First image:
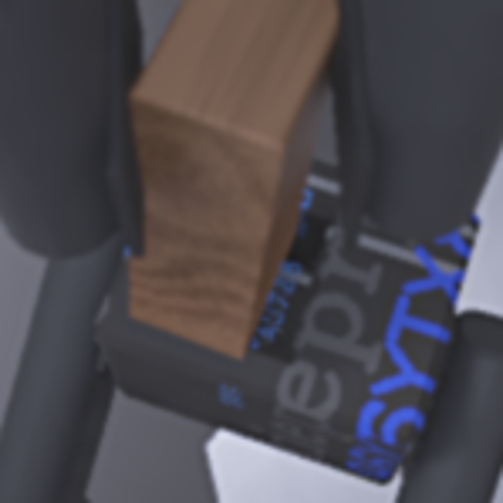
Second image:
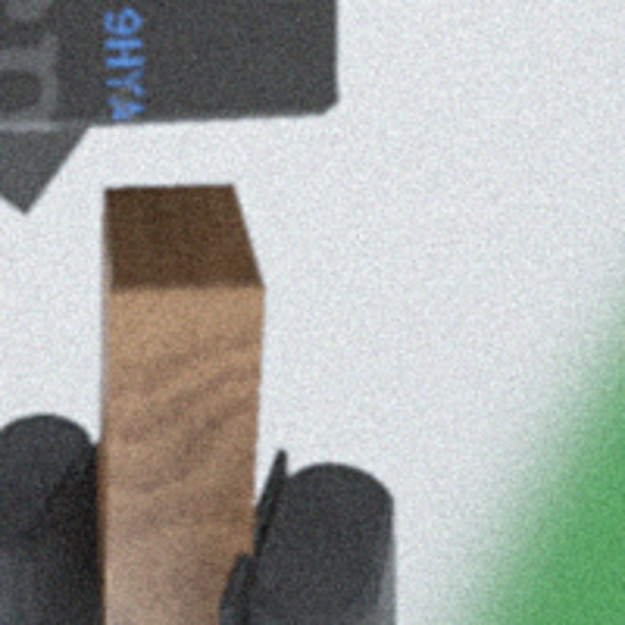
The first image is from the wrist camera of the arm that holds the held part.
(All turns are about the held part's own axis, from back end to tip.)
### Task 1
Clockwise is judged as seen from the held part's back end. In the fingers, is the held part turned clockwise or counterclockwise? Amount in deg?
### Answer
Clockwise, 23°
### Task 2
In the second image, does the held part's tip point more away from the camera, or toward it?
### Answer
Toward
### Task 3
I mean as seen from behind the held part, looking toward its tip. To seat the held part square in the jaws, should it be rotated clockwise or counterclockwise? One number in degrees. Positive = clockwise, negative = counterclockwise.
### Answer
-23
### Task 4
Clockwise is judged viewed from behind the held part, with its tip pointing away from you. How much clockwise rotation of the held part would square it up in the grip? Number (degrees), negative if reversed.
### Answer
-23
